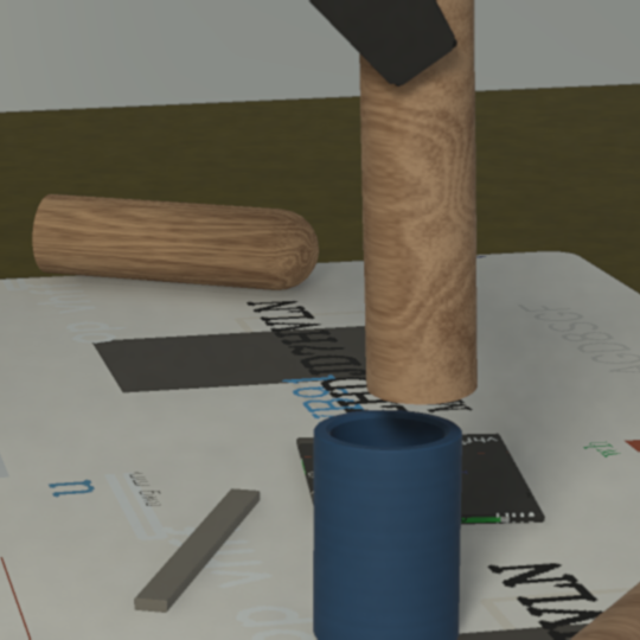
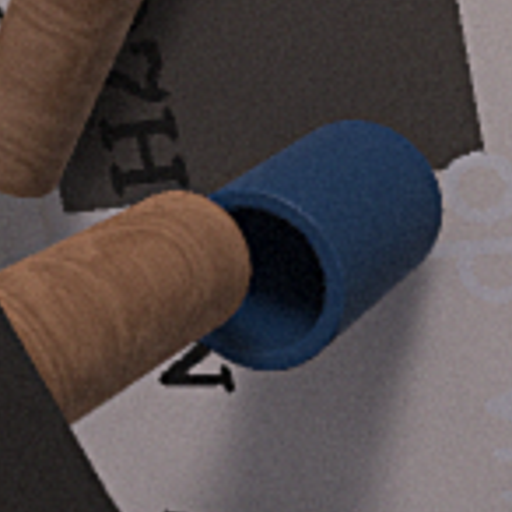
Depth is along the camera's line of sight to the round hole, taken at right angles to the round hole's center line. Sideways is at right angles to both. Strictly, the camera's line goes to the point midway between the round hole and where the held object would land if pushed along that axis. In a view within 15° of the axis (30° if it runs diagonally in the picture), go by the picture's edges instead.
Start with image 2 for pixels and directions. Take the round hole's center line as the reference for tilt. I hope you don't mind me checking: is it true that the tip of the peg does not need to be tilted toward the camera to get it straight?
No
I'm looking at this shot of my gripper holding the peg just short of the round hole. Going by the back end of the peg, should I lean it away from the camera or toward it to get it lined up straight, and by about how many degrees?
Away from the camera, 4°
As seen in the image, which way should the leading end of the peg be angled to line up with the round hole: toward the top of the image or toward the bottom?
top
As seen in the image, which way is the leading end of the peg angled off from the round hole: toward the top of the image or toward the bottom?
bottom
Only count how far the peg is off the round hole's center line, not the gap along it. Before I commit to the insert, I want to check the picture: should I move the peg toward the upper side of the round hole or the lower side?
Move it toward the lower side in the picture.
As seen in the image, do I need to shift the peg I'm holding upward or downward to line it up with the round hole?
downward
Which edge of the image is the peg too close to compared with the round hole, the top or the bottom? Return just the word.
top
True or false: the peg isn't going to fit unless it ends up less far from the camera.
True
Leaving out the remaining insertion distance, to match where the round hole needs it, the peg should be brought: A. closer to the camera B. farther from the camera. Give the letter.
A
